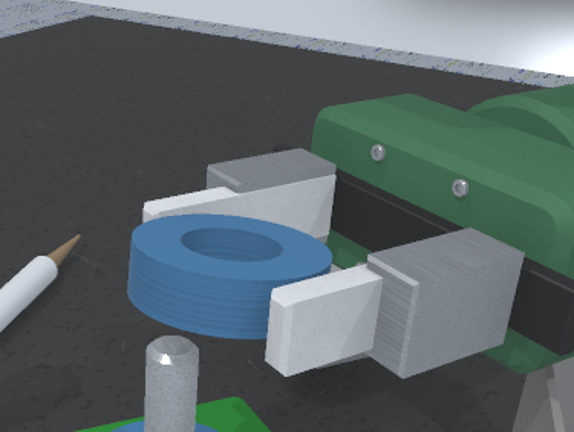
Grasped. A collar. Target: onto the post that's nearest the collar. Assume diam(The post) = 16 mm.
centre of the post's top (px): (172, 345)
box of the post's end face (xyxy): [153, 335, 192, 355]
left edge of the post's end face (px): (153, 344)
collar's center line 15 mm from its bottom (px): (231, 247)
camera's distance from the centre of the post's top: 27.3 cm
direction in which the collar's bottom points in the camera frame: [-0.08, 0.92, 0.39]
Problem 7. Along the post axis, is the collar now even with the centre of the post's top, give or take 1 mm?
no
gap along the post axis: 22.4 mm
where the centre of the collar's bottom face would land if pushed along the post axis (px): (220, 366)
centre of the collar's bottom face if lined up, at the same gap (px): (175, 278)
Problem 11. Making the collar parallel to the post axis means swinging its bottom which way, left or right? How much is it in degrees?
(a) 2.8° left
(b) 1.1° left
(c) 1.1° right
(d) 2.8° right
d
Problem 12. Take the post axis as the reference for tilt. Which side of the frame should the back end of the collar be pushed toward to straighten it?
Left
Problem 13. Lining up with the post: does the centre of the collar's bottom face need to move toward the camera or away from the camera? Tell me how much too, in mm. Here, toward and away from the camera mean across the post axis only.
away, 10.7 mm
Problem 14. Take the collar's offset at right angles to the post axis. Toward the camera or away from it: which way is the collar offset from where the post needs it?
Toward
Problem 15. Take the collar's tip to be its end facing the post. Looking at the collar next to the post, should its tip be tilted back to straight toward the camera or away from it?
Its tip should be tilted back away from the camera.
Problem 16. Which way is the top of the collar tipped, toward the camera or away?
away
